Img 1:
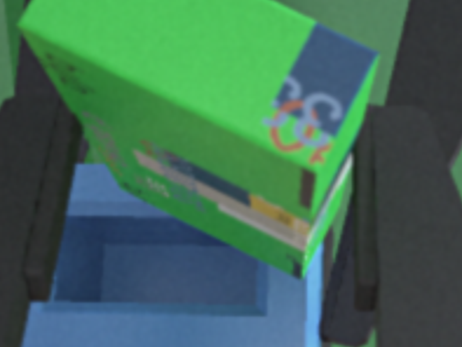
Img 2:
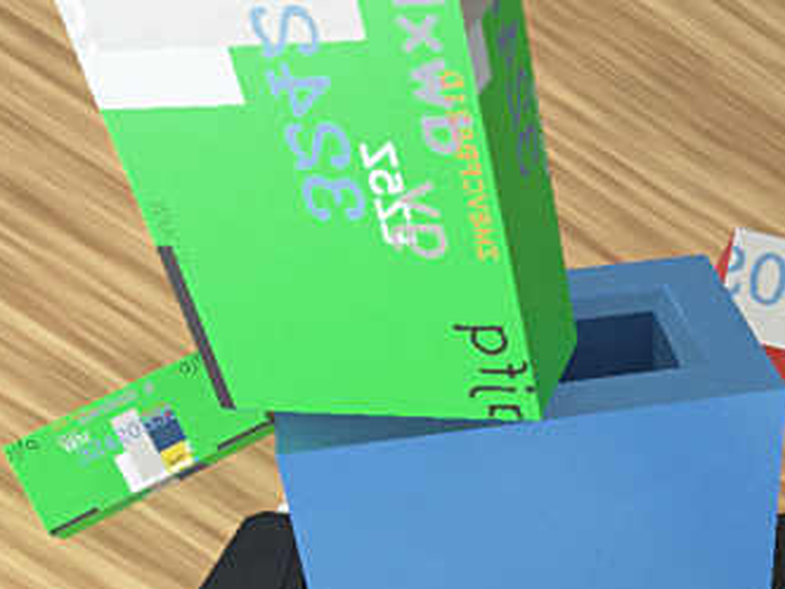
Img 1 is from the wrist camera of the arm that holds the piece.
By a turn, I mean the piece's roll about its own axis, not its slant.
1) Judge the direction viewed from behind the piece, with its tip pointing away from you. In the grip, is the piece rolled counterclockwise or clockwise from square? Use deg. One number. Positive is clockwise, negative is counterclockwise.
+25

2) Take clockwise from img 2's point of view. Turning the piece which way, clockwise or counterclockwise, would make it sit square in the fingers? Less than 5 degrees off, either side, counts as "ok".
counterclockwise

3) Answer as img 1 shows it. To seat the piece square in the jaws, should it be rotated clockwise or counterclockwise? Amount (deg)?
counterclockwise, 25 degrees
